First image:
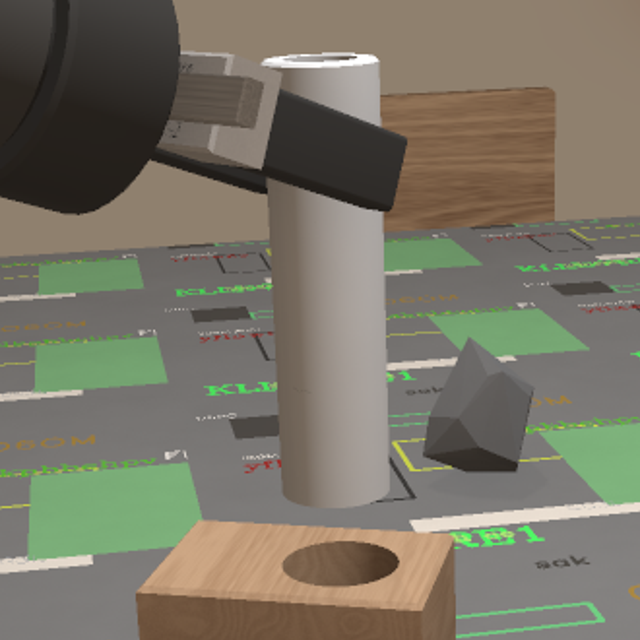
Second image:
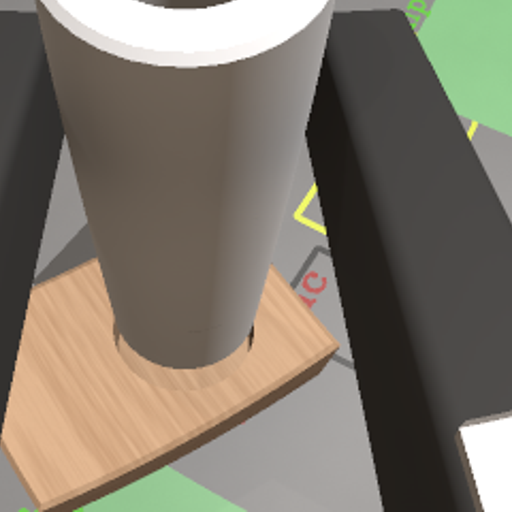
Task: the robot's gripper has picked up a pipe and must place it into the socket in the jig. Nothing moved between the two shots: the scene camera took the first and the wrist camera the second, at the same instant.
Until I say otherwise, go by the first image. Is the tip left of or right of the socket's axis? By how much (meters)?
left, 0.001 m
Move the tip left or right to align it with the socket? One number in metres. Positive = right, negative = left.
0.001
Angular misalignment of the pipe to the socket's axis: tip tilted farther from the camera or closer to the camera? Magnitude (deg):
0°
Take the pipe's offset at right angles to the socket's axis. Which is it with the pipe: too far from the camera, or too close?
Too close to the camera, 1 mm.
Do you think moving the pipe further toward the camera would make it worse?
Yes
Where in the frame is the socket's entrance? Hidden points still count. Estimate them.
(340, 563)
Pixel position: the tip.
(336, 489)
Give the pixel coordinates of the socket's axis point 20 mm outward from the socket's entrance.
(338, 502)
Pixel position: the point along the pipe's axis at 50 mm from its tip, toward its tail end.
(330, 327)
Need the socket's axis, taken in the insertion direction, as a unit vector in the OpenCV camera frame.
[0.03, 0.94, 0.34]
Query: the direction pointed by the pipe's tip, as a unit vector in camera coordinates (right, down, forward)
[0.03, 0.94, 0.34]
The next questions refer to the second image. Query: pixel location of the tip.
(184, 305)
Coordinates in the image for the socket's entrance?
(183, 327)
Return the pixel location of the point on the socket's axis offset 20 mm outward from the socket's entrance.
(183, 307)
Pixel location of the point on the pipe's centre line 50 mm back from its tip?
(184, 227)
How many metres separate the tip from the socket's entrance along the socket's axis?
0.025 m
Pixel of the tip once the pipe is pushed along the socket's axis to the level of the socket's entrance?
(184, 331)
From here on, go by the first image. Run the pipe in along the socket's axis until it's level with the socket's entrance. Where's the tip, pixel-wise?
(338, 564)
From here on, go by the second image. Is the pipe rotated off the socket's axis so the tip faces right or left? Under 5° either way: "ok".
ok
